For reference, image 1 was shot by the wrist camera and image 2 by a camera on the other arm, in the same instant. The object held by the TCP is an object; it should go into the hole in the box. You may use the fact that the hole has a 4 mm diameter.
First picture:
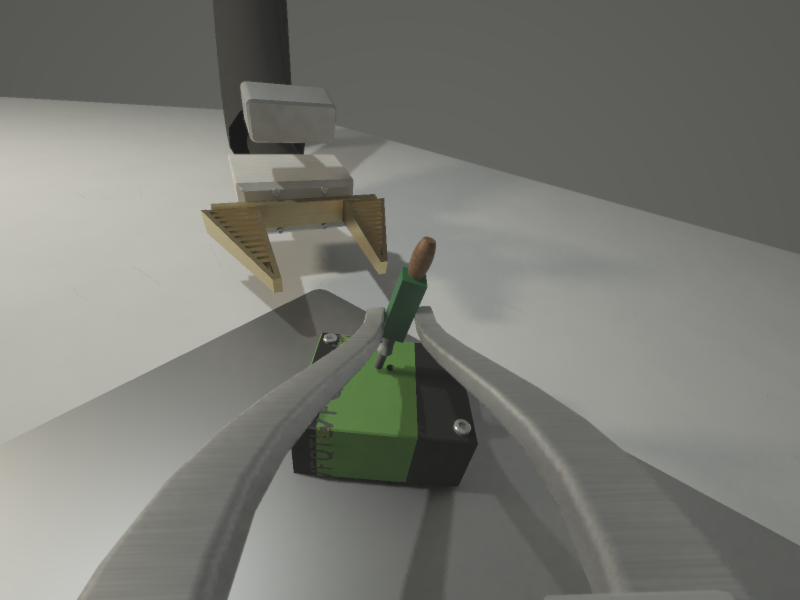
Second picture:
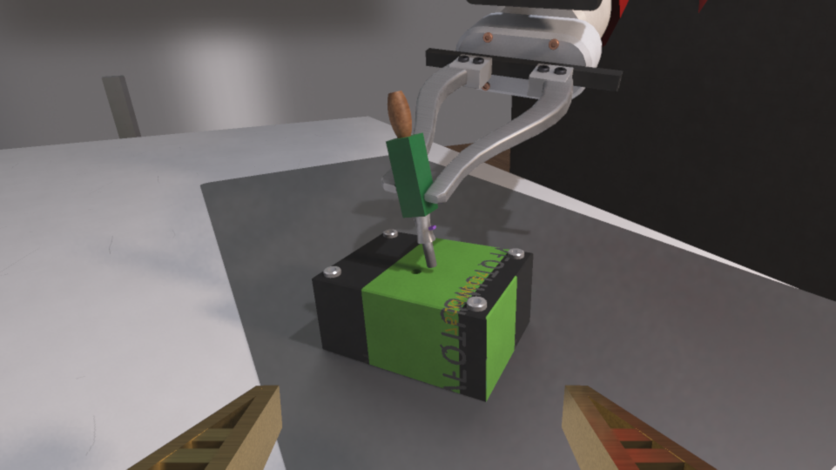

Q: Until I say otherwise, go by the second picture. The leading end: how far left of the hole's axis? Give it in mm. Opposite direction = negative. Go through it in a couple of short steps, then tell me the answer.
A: Leading end at [432, 266], hole at [416, 271]
Gap along the axis ≈ 2.4 mm
Pushed straight in, it lands at [432, 271]
Its miss has a component of 16.2 px right
Scale that way ≈ 2.7 px/mm
Offset = 16.2 / 2.7 = 6.0 mm
Answer: -6.0

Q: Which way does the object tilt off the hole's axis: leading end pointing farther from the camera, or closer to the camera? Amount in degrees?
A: closer, 5 degrees

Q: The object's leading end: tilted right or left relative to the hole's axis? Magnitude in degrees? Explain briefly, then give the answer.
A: Leading end at [432, 266]
50 mm back along its center line: [402, 129]
If it were straight, that would be at [426, 127]
The difference has a component of 23.6 px left
At about 3.02 px/mm, that's 23.6 / 3.02 = 7.8 mm
Its upper end leans asin(7.8 / 50) = 9° that way, so its leading end points right
Answer: right, 9 degrees
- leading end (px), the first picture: [378, 366]
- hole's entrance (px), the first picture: [390, 367]
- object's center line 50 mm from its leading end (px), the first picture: [417, 270]
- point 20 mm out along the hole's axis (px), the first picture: [396, 333]
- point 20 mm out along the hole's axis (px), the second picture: [413, 221]
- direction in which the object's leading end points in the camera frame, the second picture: [0.20, 0.94, 0.28]
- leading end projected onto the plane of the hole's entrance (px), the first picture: [377, 370]

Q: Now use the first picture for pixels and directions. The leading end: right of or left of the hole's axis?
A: left
